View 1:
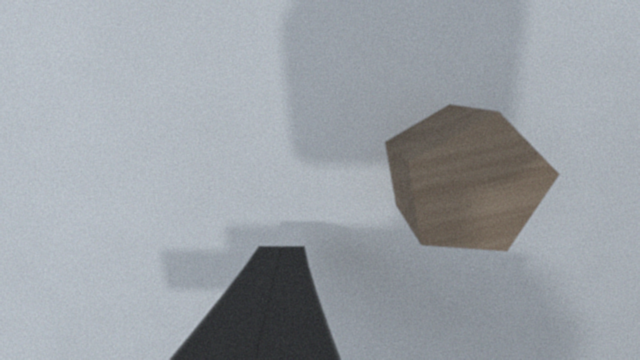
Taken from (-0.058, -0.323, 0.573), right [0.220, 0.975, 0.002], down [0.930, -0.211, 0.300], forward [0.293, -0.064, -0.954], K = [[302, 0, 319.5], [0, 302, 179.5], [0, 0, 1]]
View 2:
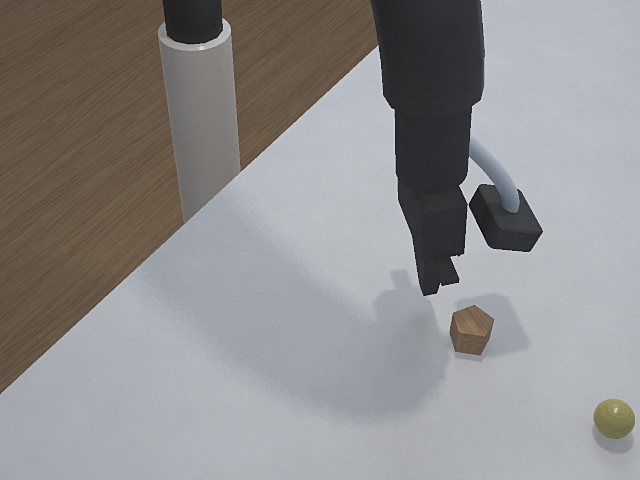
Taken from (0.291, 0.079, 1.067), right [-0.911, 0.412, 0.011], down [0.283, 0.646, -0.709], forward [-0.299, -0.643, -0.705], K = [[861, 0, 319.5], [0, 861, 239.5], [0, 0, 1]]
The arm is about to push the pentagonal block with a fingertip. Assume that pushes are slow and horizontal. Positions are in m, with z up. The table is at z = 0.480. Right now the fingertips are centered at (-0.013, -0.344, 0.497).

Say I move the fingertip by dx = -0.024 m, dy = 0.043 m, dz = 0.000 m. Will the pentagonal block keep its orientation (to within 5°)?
No.
